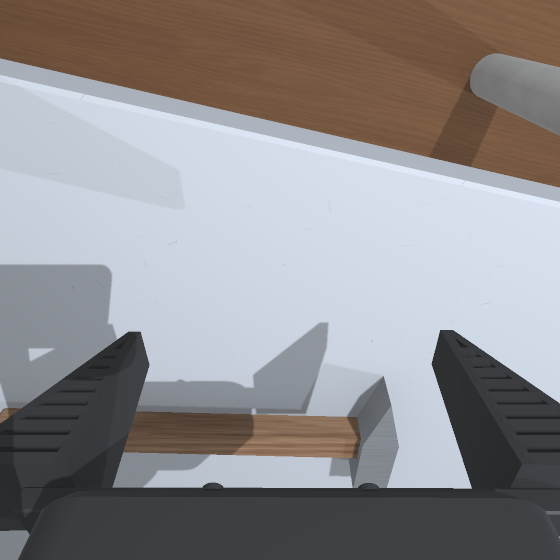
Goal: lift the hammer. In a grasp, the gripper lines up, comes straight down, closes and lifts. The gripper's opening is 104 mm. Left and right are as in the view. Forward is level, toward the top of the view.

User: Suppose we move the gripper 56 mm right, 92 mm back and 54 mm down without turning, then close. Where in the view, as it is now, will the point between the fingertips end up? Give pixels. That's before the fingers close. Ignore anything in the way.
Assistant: (382, 401)

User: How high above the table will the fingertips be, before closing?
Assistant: 5 mm

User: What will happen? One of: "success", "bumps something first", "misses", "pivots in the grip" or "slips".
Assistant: success
